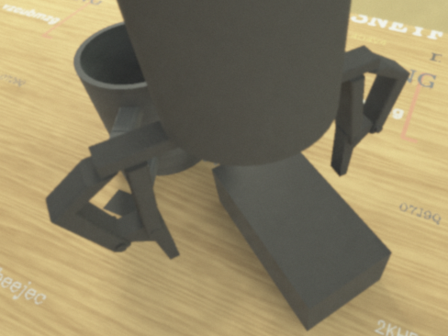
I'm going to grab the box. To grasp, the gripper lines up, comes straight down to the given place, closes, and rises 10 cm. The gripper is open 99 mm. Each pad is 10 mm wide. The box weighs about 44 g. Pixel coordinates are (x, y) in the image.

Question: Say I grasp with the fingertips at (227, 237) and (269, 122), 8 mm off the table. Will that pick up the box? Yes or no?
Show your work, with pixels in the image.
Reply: Way in: clear.
The fingers overlap it by 26 mm from their tips.
They meet a corner or a slope.
That's too steep for friction to hold.
Answer: No
